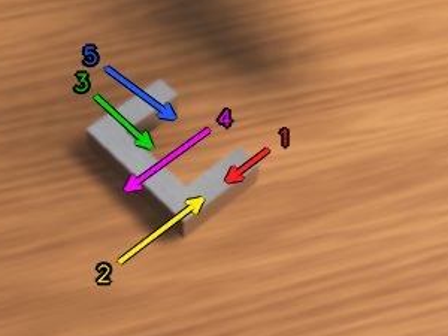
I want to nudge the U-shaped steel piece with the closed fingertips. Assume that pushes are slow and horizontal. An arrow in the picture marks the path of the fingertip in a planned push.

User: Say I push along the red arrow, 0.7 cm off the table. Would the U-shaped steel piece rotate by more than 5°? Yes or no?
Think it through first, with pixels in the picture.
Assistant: The push goes from (267, 150) to (228, 180).
In the picture, it goes mostly left.
The center of mass is at (162, 161).
The push's line passes below the center of mass.
Pushing left, below the center of mass, turns it clockwise.
Answer: Yes
